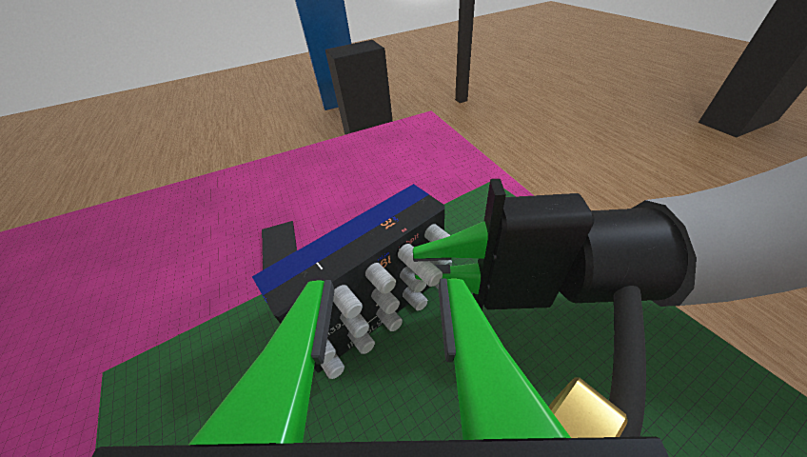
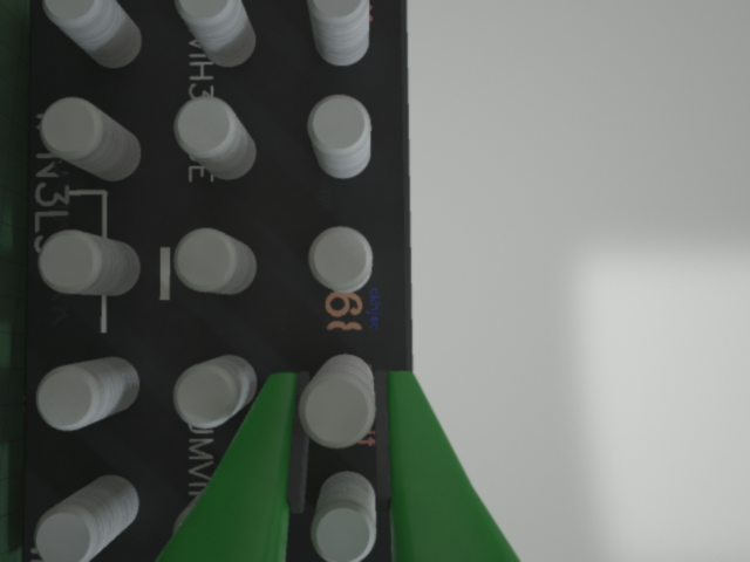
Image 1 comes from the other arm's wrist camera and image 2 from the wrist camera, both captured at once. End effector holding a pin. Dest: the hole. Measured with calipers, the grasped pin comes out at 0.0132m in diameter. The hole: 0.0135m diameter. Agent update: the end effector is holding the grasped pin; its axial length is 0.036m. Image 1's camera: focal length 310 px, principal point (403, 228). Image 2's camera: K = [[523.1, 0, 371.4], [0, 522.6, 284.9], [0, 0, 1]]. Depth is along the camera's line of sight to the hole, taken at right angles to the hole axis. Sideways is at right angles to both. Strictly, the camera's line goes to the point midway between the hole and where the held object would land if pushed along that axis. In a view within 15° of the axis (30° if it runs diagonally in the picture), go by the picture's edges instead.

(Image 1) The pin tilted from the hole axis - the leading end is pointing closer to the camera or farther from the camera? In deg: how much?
0°
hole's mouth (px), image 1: (403, 250)
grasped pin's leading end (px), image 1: (403, 250)
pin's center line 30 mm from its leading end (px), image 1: (430, 274)
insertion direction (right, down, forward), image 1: [-0.63, -0.52, 0.58]
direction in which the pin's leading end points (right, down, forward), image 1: [-0.63, -0.52, 0.58]
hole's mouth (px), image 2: (345, 381)
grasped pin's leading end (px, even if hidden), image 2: (345, 381)
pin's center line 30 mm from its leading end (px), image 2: (338, 404)
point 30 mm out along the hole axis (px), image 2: (338, 404)
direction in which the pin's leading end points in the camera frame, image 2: [-0.01, 0.05, 1.00]
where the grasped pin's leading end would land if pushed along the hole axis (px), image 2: (345, 381)
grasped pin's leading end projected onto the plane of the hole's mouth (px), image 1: (403, 249)
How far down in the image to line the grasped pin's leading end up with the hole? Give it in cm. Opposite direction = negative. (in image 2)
0.00
